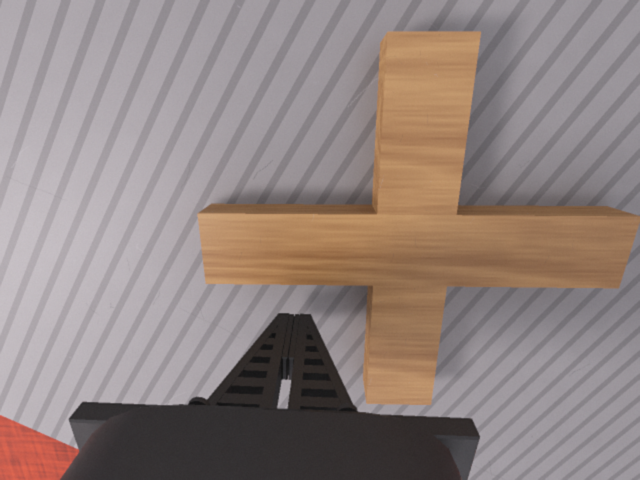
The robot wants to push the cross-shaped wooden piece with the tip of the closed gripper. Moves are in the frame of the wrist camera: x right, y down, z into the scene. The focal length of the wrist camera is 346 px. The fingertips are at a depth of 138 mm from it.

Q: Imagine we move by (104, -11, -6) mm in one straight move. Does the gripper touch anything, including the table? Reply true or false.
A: true
